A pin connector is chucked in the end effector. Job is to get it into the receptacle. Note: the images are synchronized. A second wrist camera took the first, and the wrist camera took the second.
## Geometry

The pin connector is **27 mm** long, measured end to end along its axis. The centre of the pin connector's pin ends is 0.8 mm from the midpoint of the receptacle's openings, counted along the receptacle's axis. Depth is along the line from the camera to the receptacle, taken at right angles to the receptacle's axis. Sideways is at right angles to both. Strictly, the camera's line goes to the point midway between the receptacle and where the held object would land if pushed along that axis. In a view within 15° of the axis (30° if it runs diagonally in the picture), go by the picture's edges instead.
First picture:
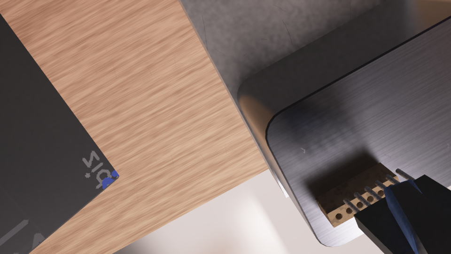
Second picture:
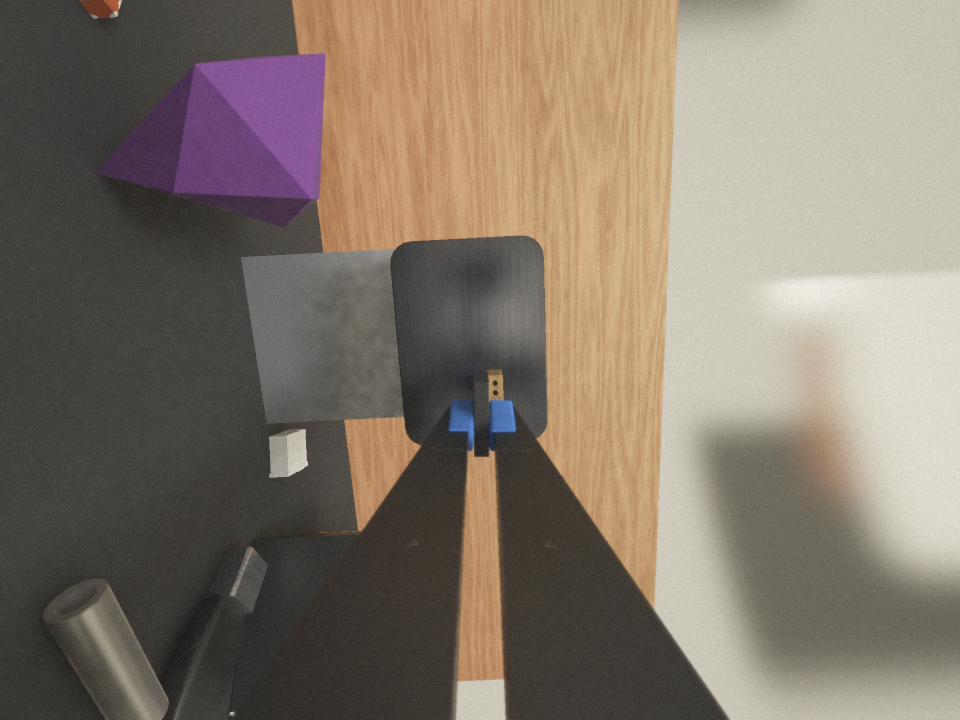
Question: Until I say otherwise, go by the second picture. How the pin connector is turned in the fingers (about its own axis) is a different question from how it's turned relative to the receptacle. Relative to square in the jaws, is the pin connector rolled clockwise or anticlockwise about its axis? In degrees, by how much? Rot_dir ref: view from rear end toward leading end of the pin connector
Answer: anticlockwise, 2 deg

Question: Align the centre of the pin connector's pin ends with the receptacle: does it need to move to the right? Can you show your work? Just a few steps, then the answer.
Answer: Leading end at (481, 399), receptacle at (495, 407)
Gap along the axis ≈ 0.8 mm
Pushed straight in, it lands at (481, 398)
Its miss has a component of 13.4 px to the left
Scale that way ≈ 2.83 px/mm
Offset = 13.4 / 2.83 = 4.7 mm
=> yes

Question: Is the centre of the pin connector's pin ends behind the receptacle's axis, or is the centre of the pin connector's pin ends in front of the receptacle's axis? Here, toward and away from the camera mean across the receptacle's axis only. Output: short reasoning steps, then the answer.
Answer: The second picture: leading end at (481, 399), receptacle at (495, 407)
The first picture: leading end at (371, 185), receptacle at (365, 202)
Let g be the gap along the axis, d the offset away from the second picture's camera, and s the offset to the right in the second picture
s ≈ -4.7 mm
In the second picture it looks -3.4 mm out along the axis: 0.3 g + 0.95 d + 0.05 s = -3.4
In the first picture it looks -2.2 mm out along the axis: 0.67 g - 0.19 d + 0.72 s = -2.2
Solving: g = 0.8 mm, d = -3.6 mm
=> in front

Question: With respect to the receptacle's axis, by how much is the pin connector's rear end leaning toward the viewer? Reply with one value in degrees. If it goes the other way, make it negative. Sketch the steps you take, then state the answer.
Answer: If it were straight, the pin connector would be seen about 16° from end-on
It's seen about 13° from end-on
Its rear end leans 16 - 13 = 3° toward the viewer, so its leading end points away from the viewer
=> 3

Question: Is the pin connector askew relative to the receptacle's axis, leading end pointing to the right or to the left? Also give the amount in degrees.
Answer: 0 deg
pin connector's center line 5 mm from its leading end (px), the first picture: (381, 193)
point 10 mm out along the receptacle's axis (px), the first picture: (383, 221)
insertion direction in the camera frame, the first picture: [-0.18, -0.35, 0.92]
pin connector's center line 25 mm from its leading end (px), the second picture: (481, 418)
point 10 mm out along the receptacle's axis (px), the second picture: (496, 416)
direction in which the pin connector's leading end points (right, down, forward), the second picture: [0.01, -0.13, 0.99]
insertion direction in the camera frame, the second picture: [0.00, -0.19, 0.98]
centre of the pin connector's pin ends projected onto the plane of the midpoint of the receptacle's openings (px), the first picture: (370, 184)

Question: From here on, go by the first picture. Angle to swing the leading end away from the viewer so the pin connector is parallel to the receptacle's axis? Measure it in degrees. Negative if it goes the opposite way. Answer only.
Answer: 1
